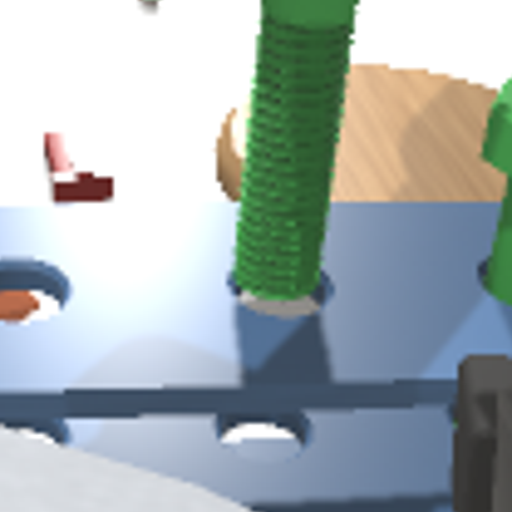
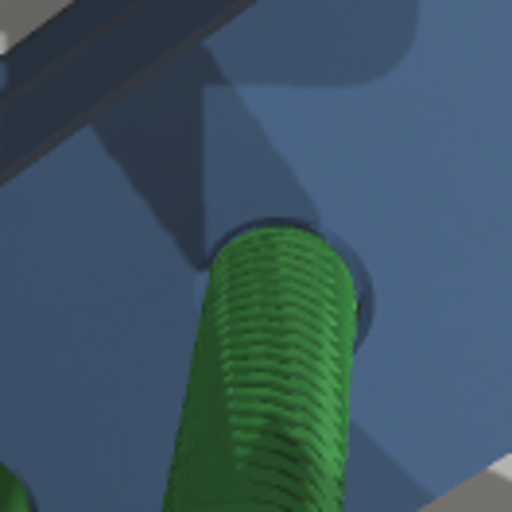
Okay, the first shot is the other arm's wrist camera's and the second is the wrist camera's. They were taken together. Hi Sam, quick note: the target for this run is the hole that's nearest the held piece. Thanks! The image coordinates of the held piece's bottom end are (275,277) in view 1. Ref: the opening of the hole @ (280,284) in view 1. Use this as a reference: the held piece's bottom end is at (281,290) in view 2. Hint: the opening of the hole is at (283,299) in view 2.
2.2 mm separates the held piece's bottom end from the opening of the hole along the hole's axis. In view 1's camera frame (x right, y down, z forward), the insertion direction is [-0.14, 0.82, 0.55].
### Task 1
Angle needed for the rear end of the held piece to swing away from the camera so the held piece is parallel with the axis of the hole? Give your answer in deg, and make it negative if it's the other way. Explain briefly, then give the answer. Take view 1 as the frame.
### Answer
If it were straight, the held piece would be seen about 56° from end-on
It's seen about 56° from end-on
Its rear end leans 56 - 56 = 0°
Final answer: 0
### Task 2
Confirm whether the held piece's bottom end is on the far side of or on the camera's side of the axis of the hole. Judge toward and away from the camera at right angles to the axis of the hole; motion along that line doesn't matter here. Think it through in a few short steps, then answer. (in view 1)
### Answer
View 1: leading end at (275,277), hole at (280,284)
View 2: leading end at (281,290), hole at (283,299)
Let g be the gap along the axis, d the offset away from view 1's camera, and s the offset to the right in view 1
s ≈ -0.8 mm
In view 1 it looks 0.9 mm out along the axis: 0.82 g + 0.57 d = 0.9
In view 2 it looks -0.2 mm across the axis (right is positive): 0.52 d - 0.85 s = -0.2
Solving: g = 2.3 mm, d = -1.7 mm
Final answer: Camera's side
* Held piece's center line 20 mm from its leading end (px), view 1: (291,147)
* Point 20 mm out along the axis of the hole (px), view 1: (296,156)
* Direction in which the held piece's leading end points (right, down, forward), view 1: [-0.14, 0.82, 0.55]
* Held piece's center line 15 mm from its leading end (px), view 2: (269,386)
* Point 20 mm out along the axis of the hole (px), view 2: (266,430)
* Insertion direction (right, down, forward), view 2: [0.15, -0.25, 0.96]
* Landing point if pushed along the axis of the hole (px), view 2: (283,277)
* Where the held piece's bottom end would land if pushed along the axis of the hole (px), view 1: (274,291)
